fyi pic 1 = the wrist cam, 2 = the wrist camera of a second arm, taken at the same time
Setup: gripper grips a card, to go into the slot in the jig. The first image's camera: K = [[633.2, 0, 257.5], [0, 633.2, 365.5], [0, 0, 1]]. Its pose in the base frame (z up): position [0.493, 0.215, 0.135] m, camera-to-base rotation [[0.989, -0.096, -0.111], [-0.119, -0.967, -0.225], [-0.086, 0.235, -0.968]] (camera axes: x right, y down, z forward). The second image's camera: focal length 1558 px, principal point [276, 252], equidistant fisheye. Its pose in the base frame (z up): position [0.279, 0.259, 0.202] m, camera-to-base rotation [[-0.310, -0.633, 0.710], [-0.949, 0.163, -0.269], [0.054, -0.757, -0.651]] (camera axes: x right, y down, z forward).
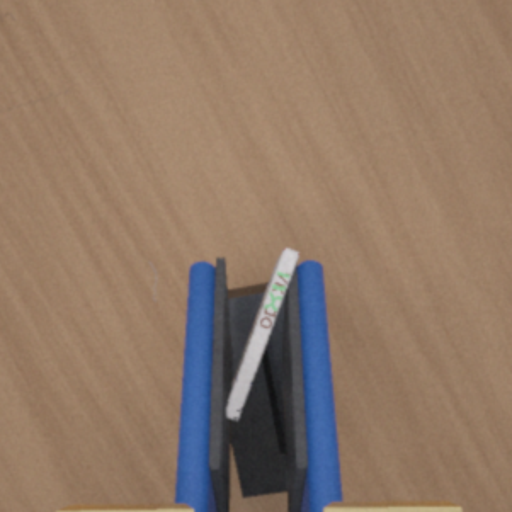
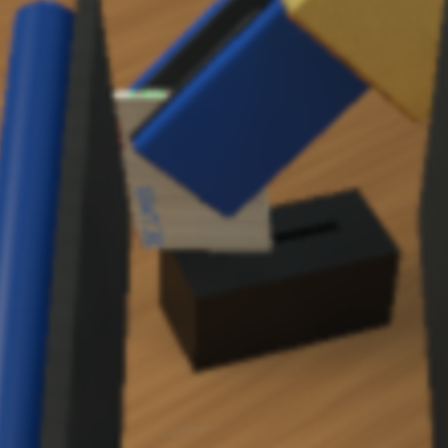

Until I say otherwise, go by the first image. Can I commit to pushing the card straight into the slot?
Not yet. Swing the card's rear end 5° left and 7° toward the bottom of the picture, pivoting on its leading end. Twist it 31° counterclockwise, as seen from its rear end. Shift the card 2.8 mm right and 13.8 mm toward the bottom of the picture. Then guide it straight in.
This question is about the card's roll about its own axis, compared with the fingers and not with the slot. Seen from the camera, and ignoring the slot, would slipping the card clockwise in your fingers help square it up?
No
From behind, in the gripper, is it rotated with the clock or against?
with
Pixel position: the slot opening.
[274, 394]
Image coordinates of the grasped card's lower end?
[259, 324]
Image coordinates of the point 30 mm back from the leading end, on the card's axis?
[260, 334]
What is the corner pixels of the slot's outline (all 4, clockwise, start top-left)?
[256, 333], [269, 331], [292, 452], [280, 454]
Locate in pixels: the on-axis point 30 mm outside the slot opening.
[262, 452]
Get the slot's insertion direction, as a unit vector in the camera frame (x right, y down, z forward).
[0.09, -0.24, 0.97]
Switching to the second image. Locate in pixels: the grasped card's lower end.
[205, 246]
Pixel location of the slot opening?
[277, 238]
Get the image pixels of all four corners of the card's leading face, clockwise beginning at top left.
[141, 241], [272, 244], [270, 251], [139, 248]
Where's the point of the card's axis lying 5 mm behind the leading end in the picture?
[201, 224]
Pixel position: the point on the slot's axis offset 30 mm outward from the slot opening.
[287, 104]
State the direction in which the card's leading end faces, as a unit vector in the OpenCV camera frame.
[0.09, 0.79, 0.60]
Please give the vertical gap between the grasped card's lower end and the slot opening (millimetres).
2.0 mm
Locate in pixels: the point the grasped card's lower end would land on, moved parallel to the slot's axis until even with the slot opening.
[204, 254]
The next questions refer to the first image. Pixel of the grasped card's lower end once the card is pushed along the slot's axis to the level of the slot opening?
[260, 322]
